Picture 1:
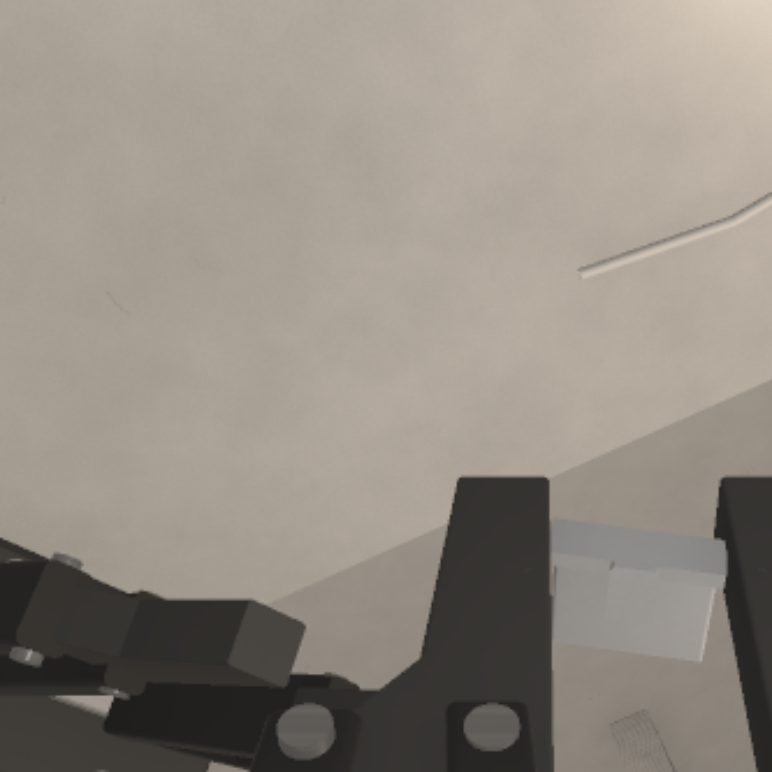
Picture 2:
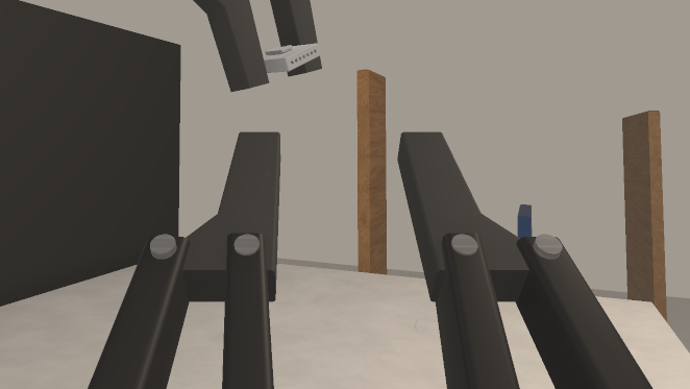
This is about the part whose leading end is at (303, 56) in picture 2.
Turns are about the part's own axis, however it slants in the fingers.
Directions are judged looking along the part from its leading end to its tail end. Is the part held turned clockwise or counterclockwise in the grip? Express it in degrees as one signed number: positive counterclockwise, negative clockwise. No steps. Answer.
9
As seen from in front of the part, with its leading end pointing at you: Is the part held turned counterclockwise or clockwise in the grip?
counterclockwise
